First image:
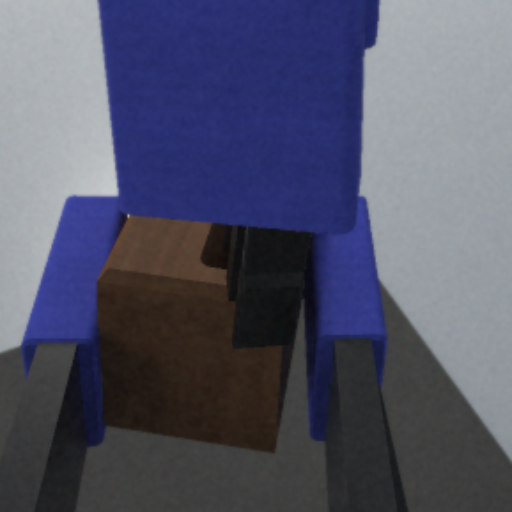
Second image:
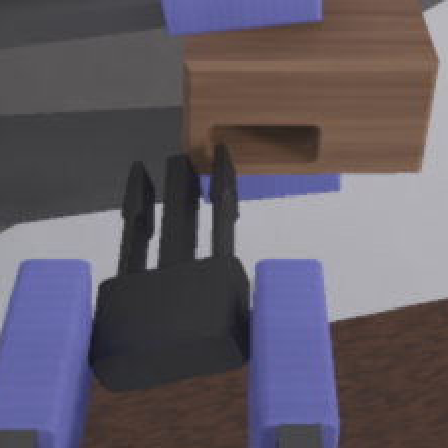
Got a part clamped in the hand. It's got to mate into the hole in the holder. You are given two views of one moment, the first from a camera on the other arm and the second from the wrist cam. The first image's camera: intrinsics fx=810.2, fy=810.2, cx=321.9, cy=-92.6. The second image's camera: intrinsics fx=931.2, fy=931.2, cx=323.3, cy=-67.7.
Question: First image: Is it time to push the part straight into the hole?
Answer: Not yet. Swing the part's rear end 4° left and 2° away from the camera, pivoting on its tip. Roll it 18° clockwise, as seen from its rear end. Shift the part 2 mm left and 14 mm away from the camera. Then push it straight in.

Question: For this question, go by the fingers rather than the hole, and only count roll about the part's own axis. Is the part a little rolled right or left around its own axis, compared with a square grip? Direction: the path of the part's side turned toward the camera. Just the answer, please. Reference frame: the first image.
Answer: right

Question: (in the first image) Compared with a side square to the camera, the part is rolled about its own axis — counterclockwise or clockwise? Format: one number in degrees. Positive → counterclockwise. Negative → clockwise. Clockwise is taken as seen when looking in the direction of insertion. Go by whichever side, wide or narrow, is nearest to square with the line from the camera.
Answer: 13

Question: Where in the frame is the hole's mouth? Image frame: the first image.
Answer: (244, 219)

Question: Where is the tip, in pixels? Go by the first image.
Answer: (255, 290)

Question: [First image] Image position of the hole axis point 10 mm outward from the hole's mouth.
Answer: (247, 163)

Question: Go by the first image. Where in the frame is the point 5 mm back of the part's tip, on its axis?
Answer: (259, 261)

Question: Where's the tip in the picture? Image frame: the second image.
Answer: (184, 167)

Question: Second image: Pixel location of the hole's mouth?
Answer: (263, 144)

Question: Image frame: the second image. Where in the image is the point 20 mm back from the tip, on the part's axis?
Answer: (177, 260)

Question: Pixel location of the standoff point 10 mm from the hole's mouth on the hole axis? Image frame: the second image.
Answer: (266, 184)

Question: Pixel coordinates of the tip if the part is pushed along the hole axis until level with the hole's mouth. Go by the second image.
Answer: (184, 164)

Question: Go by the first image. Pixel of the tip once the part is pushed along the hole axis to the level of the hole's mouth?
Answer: (254, 294)

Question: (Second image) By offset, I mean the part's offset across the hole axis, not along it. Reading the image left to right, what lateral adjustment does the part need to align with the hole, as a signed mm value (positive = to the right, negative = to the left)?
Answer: +14 mm

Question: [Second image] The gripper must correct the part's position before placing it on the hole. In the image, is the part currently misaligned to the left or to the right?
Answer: To the left
